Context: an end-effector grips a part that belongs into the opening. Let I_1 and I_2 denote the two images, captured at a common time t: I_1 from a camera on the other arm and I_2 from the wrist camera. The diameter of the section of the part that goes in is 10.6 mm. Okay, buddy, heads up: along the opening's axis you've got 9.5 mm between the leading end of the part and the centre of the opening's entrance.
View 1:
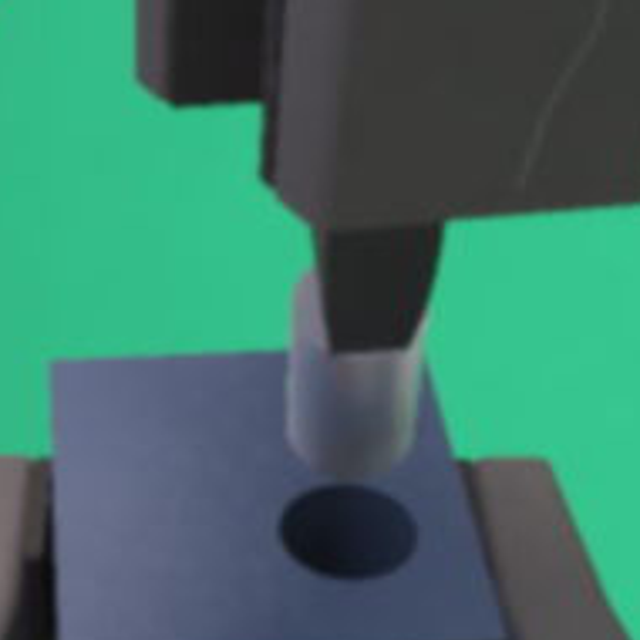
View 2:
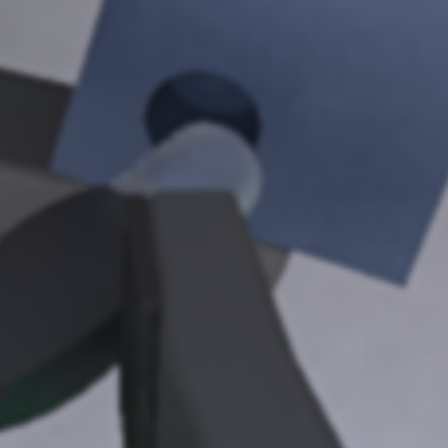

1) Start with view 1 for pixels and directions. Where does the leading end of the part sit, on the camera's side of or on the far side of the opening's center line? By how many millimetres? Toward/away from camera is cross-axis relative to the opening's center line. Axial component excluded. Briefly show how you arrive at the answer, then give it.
View 1: tip at (349, 429), opening at (348, 530)
View 2: tip at (212, 172), opening at (202, 123)
Let g be the gap along the axis, d the offset away from view 1's camera, and s the offset to the right in view 1
s ≈ -0.6 mm
In view 1 it looks 8.5 mm out along the axis: 0.72 g + 0.69 d = 8.5
In view 2 it looks 2.4 mm across the axis (right is positive): 0.97 d - 0.23 s = 2.4
Solving: g = 9.6 mm, d = 2.3 mm
Final answer: far side, 2.3 mm
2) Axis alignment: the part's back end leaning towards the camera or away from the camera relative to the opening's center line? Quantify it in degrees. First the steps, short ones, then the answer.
Tip at (349, 429)
20 mm back along its center line: (362, 286)
If it were straight, that would be at (365, 235)
The difference has a component of 42.1 px towards the camera
At about 7.56 px/mm, that's 42.1 / 7.56 = 5.6 mm
Its back end leans asin(5.6 / 20) = 16° that way, so its tip points away from the camera
Final answer: towards, 16°
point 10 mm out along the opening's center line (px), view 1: (355, 444)
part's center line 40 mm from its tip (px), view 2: (34, 322)
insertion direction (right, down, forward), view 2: [0.21, -0.43, 0.88]
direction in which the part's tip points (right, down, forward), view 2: [0.45, -0.28, 0.85]
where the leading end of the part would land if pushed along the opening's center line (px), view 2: (224, 129)
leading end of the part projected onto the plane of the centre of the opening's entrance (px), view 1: (342, 511)
